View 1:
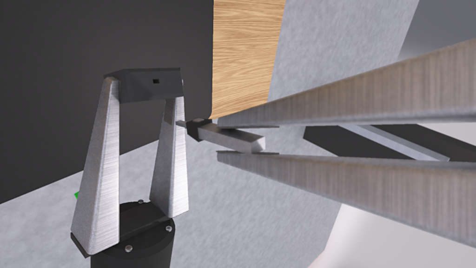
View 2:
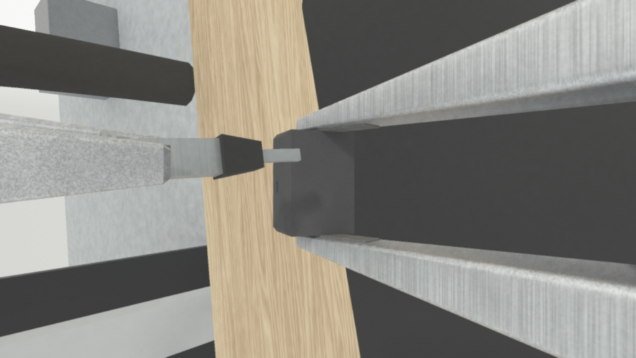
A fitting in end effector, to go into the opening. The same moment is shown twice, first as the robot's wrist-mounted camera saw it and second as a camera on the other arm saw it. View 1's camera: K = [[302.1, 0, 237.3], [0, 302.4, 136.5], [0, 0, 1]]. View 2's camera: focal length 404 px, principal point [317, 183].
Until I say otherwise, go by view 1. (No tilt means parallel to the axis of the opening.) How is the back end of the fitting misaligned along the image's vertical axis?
Tilted down
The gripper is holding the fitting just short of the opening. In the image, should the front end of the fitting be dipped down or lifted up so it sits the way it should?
down
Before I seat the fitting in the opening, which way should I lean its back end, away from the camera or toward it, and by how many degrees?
Away from the camera, by 4 degrees.
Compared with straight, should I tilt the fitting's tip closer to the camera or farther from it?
Closer to the camera.
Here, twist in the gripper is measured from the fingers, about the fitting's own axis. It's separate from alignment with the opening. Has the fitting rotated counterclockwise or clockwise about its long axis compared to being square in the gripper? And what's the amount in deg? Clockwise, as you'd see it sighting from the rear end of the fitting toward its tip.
Can't tell exactly from this view: probably between 14° counterclockwise and 49° counterclockwise. A closer look or another angle would help.
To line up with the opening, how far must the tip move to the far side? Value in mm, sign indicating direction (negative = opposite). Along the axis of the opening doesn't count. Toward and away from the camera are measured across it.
-10.6
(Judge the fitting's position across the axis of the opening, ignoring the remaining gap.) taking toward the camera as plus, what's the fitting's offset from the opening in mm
-10.6 mm
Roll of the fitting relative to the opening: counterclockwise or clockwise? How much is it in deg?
Unclear from this view: somewhere between 17° clockwise and 18° counterclockwise. A closer look or another angle would help.
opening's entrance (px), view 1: [156, 81]
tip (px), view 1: [177, 122]
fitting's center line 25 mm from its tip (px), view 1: [202, 129]
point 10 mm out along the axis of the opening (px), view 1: [166, 79]
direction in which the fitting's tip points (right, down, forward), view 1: [-0.71, -0.20, 0.68]
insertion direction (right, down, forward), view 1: [-0.74, 0.00, 0.67]
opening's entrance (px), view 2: [276, 187]
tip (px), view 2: [298, 155]
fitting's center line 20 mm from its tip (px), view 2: [240, 156]
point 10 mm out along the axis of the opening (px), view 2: [251, 187]
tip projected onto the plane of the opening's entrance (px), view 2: [300, 155]
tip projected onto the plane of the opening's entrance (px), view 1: [177, 122]
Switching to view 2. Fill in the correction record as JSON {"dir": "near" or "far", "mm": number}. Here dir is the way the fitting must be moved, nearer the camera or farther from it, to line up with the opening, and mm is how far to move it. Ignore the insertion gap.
{"dir": "far", "mm": 26.1}
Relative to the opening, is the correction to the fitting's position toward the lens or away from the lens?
Away from the lens
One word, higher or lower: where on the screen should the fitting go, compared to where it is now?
lower
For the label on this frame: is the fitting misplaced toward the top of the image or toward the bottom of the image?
Top
